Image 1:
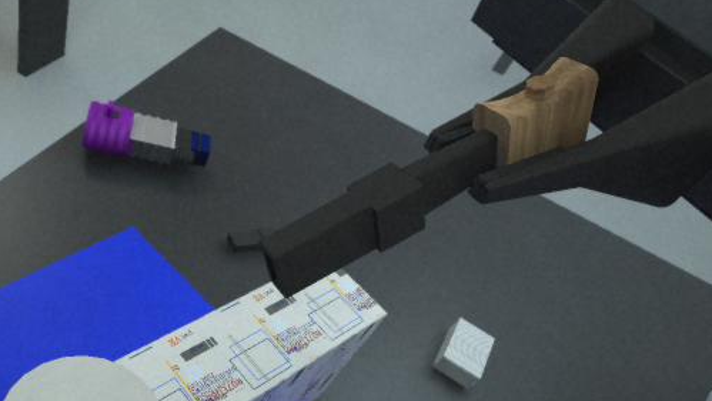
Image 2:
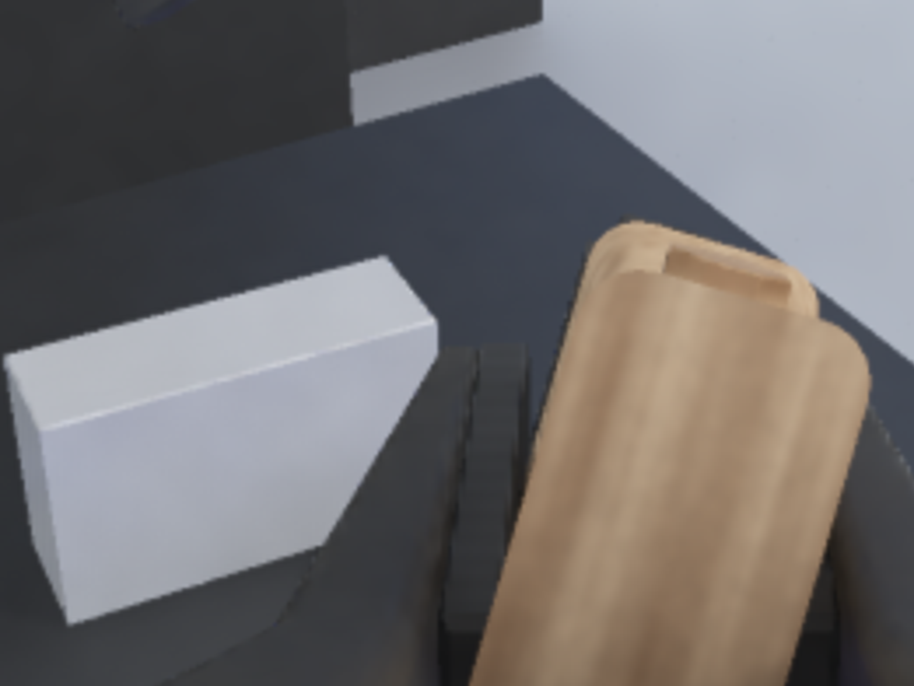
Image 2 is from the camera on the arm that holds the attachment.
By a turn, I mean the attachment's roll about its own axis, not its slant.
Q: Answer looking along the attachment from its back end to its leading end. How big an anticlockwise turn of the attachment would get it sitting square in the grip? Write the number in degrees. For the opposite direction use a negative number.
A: 16

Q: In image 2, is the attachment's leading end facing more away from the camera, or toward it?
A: away
